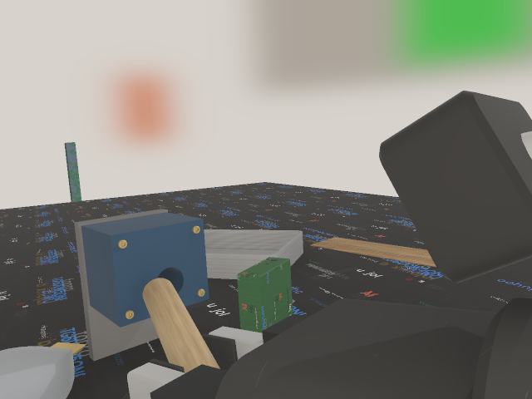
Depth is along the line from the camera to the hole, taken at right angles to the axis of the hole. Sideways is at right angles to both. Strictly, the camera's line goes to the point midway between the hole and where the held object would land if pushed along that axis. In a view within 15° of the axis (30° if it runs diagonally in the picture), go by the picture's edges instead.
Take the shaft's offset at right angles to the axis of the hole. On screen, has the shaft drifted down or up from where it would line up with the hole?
Down
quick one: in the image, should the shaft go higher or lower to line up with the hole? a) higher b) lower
a
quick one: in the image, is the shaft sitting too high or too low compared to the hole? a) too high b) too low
b
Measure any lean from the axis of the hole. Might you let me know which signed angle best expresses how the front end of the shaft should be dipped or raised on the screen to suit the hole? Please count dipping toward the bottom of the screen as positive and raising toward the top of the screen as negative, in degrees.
+16°
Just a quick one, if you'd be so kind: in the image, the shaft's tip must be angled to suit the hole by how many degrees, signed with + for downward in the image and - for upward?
+16°
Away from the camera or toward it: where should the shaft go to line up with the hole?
Away from it
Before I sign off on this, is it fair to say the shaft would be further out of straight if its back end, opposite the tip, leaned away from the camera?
No
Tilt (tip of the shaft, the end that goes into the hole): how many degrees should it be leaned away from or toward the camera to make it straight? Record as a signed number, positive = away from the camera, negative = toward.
-7°
